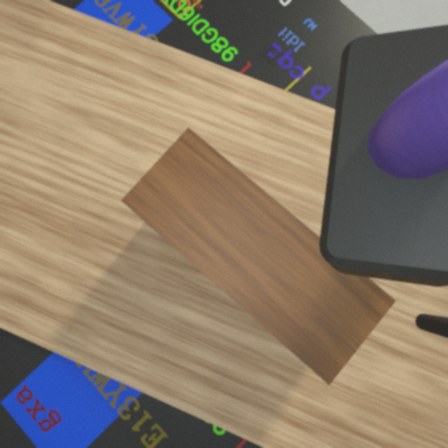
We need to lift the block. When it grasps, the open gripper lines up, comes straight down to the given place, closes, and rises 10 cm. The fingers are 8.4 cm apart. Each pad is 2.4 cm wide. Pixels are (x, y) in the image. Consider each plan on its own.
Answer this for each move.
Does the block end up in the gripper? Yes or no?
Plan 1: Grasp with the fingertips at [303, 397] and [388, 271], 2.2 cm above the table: Yes
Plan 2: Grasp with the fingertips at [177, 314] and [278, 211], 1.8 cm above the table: Yes
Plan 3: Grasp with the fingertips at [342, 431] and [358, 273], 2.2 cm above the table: No
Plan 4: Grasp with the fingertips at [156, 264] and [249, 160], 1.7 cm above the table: Yes
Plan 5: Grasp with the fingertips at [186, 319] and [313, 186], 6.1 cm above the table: No
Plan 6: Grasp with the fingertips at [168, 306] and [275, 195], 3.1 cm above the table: Yes
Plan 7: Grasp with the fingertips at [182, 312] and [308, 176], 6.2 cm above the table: No
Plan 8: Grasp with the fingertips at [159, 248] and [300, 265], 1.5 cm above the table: No
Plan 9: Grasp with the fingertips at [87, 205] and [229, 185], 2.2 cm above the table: No
